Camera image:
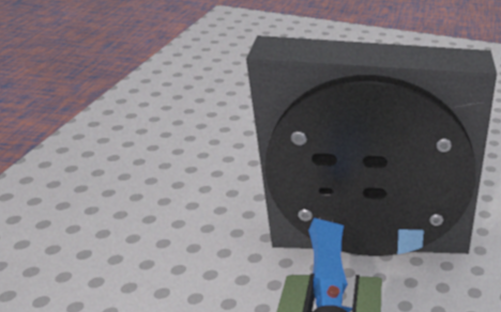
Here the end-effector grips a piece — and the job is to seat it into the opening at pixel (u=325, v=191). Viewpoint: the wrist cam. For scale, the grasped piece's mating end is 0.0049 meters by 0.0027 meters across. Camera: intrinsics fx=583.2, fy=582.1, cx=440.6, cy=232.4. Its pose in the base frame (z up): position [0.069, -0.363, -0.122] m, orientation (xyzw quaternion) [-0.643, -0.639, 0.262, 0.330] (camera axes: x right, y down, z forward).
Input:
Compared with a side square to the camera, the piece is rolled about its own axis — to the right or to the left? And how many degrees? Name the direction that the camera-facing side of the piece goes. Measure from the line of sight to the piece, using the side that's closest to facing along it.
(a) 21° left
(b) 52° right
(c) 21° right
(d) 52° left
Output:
c
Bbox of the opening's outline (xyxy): [318, 188, 333, 194]
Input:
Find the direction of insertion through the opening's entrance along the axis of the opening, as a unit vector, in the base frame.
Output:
[-1.00, 0.00, 0.00]
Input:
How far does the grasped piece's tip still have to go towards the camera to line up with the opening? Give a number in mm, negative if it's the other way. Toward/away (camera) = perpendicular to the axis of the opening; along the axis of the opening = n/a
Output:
+4.5
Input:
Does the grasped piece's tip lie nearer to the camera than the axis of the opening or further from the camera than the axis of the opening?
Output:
Further
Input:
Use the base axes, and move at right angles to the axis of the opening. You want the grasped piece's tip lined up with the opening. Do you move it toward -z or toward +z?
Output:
+z
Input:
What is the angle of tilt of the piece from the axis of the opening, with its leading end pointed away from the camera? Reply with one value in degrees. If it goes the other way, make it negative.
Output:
+3
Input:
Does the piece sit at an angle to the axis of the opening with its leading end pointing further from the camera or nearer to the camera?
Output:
Further
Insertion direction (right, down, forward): [-0.05, -0.65, 0.76]
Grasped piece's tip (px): (325,219)
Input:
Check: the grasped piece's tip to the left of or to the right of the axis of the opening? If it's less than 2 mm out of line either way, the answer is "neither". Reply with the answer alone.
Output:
neither
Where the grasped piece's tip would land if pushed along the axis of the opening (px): (328,202)
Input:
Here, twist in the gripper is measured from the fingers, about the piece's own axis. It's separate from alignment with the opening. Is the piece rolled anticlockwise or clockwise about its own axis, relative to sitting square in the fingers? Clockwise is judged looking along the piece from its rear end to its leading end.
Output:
Clockwise
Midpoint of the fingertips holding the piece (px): (335,284)
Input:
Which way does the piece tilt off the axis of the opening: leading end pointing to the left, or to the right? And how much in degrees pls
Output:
Left, 7°
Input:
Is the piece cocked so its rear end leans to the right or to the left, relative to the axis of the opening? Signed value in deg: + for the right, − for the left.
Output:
+7
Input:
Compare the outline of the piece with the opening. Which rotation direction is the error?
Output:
Clockwise
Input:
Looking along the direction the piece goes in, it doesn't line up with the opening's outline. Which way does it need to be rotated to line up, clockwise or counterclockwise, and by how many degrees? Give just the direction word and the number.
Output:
counterclockwise 21
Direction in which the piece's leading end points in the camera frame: [-0.18, -0.62, 0.77]
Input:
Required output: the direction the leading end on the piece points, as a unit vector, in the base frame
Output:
[-0.99, -0.13, -0.04]
